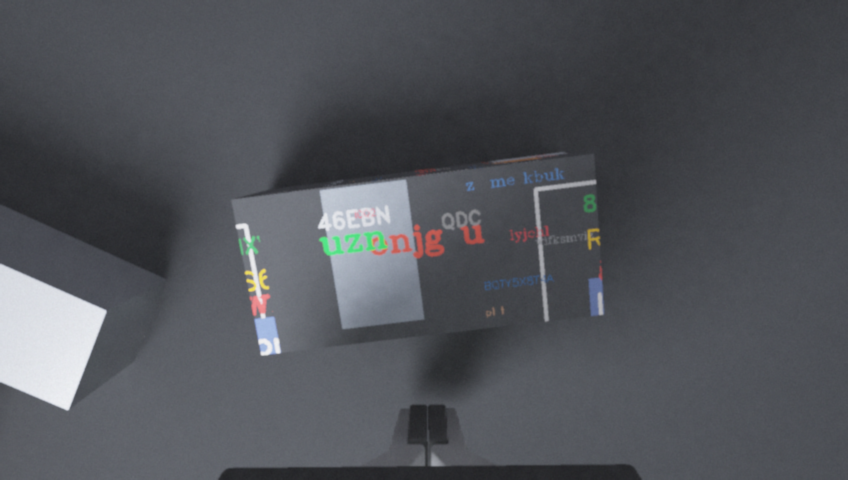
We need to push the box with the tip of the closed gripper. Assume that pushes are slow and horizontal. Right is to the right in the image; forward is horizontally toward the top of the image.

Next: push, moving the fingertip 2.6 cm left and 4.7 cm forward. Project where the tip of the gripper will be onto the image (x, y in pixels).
(342, 278)

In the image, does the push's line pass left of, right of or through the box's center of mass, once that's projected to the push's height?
Left of it

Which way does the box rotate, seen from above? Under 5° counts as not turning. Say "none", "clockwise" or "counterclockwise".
clockwise

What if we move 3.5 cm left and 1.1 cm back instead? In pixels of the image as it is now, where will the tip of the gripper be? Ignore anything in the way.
(319, 453)

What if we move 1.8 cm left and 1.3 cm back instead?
(371, 459)
